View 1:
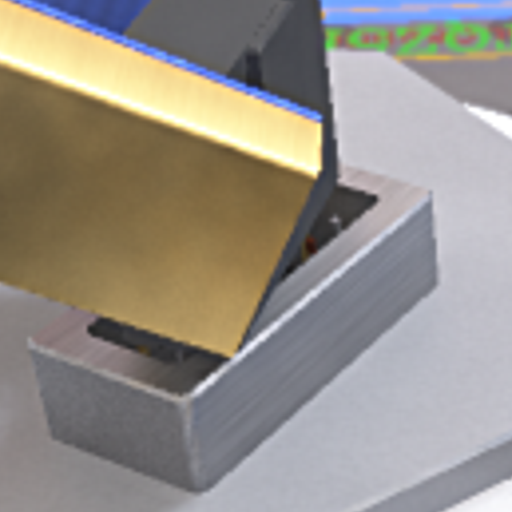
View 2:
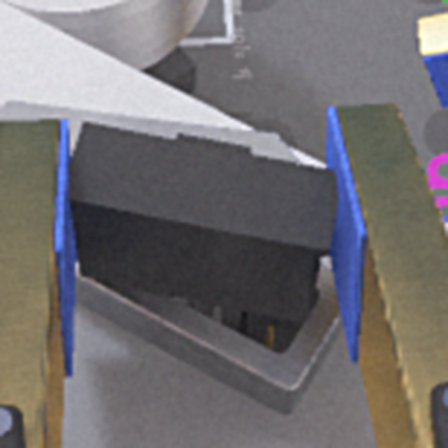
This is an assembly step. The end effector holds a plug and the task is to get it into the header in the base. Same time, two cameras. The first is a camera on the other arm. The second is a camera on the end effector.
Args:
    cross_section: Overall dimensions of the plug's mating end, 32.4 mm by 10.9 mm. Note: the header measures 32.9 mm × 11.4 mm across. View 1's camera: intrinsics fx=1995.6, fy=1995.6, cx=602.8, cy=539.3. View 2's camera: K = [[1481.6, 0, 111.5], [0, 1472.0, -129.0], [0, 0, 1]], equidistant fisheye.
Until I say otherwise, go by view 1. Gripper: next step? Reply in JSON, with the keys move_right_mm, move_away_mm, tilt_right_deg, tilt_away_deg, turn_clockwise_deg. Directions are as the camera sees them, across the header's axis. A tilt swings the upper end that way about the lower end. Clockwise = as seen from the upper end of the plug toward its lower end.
{"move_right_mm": -0.1, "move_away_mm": 0.1, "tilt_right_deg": 0, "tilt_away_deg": 0, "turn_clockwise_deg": 18}

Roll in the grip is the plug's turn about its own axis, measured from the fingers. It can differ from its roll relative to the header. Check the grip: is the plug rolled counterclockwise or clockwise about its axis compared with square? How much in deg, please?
clockwise, 16 degrees

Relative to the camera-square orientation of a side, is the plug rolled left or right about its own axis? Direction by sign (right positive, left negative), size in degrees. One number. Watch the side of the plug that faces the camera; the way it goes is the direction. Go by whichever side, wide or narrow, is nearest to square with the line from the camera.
-24
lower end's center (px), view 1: [238, 255]
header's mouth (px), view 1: [239, 261]
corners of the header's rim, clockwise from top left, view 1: [80, 332], [292, 169], [384, 197], [177, 367]
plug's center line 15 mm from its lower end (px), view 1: [217, 116]
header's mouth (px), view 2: [200, 269]
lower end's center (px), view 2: [200, 266]
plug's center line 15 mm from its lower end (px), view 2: [201, 219]
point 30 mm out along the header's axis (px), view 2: [202, 168]
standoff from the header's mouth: 0.8 mm
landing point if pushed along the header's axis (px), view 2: [200, 269]
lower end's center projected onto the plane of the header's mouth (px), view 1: [239, 262]
